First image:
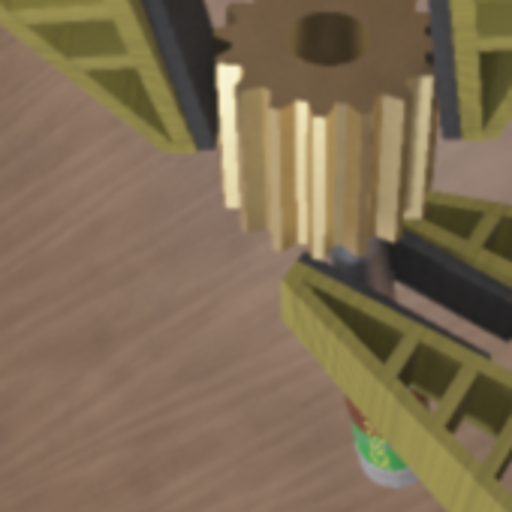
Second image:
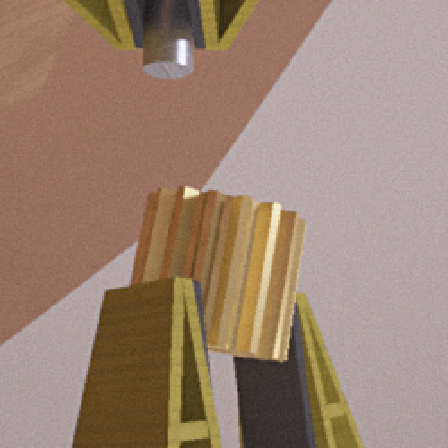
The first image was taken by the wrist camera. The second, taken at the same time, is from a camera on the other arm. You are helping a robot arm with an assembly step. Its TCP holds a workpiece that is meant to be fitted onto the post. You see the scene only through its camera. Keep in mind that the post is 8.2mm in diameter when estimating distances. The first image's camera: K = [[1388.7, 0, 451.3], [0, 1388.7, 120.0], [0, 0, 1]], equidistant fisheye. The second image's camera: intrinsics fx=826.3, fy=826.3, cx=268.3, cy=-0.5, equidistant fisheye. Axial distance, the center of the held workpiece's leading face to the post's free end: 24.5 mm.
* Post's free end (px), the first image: [352, 219]
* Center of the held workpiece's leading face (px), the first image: [326, 179]
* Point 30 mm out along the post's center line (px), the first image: [324, 71]
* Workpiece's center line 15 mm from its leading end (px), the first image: [328, 80]
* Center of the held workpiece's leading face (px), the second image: [226, 210]
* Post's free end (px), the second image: [167, 70]
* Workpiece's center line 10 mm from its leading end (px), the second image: [215, 275]
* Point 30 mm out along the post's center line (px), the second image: [165, 252]
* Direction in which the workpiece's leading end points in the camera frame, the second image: [0.15, -0.88, 0.45]
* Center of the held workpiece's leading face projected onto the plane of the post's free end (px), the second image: [225, 56]
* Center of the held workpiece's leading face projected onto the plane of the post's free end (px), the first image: [350, 293]

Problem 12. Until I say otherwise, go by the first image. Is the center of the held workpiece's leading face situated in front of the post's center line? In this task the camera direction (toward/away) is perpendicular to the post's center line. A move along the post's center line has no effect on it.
Yes

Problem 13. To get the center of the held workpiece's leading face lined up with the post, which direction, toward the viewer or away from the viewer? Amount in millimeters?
11 mm away

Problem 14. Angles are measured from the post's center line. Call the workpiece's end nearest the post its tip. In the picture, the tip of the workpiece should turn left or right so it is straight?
right

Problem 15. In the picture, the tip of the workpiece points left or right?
left

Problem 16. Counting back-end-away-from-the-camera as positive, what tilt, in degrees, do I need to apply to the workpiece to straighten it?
-6 degrees

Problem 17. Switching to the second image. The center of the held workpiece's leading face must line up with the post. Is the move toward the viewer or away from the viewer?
Away

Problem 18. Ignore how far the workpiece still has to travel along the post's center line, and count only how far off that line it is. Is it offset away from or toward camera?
Toward

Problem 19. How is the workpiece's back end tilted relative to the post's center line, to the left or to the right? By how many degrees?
11° left
